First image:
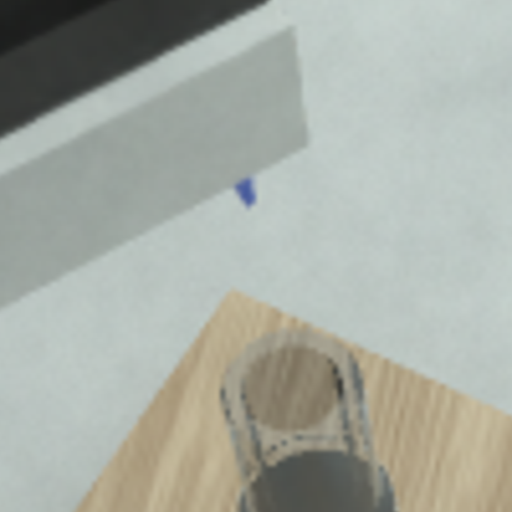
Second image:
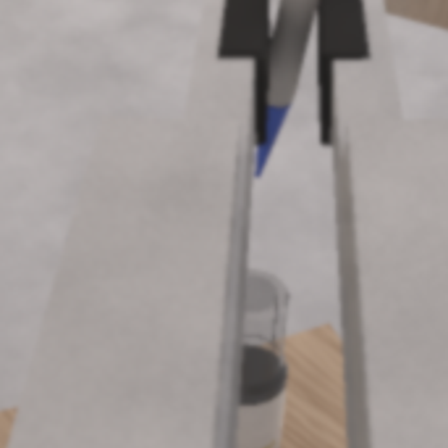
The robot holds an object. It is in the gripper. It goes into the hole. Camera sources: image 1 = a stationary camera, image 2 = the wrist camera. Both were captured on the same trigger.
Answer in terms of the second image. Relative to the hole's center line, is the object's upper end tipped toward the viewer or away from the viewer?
Toward
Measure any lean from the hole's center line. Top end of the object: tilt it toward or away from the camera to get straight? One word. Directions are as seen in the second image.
away
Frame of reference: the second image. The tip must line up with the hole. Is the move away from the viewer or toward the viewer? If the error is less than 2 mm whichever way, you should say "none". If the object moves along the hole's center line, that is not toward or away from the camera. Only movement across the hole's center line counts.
none
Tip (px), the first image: (249, 201)
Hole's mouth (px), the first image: (291, 388)
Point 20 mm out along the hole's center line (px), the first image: (272, 297)
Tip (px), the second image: (257, 175)
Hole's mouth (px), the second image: (252, 293)
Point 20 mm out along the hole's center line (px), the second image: (255, 235)
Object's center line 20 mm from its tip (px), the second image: (273, 111)
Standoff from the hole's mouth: 38.6 mm
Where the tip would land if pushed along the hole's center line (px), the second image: (249, 293)
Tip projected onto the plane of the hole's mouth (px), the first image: (288, 385)
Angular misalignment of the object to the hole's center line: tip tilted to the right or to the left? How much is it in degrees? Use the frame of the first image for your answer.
Hard to tell from this view: somewhere between 10° left and 23° right. I'd look again from closer, or from another side.
